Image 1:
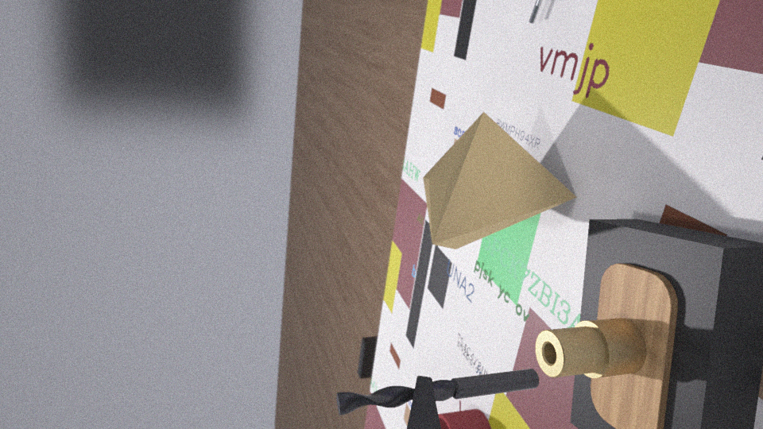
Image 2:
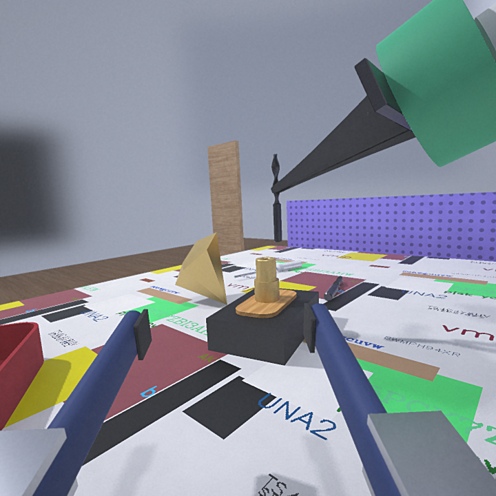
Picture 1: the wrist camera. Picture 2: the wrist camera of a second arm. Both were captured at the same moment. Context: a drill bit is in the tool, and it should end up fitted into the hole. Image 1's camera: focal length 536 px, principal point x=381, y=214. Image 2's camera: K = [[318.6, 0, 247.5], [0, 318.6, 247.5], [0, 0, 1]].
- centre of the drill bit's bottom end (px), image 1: x=534, y=378
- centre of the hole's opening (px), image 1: x=548, y=353
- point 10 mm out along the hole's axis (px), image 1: x=526, y=356
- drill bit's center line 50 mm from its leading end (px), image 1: x=398, y=396
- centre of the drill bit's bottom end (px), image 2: x=278, y=241
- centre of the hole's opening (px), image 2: x=265, y=258
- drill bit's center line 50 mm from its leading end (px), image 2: x=276, y=179
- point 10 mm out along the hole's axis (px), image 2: x=265, y=246
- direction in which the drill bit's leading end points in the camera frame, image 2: [0.05, 0.99, 0.15]
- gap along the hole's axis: 15.1 mm
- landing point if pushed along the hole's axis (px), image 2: x=278, y=259
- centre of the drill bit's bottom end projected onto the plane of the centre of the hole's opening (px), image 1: x=571, y=373
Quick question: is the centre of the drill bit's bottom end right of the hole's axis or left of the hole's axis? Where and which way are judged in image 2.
right
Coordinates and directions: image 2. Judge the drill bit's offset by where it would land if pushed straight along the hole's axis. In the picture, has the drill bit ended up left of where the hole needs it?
No
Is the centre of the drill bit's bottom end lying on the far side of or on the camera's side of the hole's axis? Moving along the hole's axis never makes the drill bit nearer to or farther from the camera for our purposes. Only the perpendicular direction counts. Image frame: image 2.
camera's side
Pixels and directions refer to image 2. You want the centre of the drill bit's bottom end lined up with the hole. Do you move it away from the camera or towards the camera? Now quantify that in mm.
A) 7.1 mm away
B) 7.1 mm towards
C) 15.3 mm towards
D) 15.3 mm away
A
